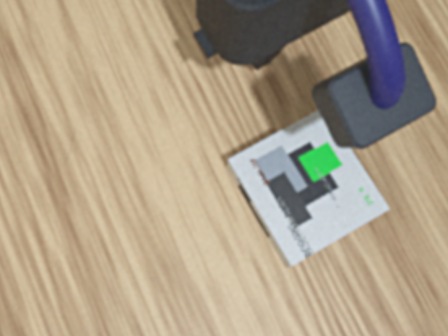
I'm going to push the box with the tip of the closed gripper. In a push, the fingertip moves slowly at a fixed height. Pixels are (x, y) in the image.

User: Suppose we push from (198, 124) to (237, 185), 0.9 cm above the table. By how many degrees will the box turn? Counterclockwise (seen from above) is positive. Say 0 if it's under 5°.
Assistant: 13
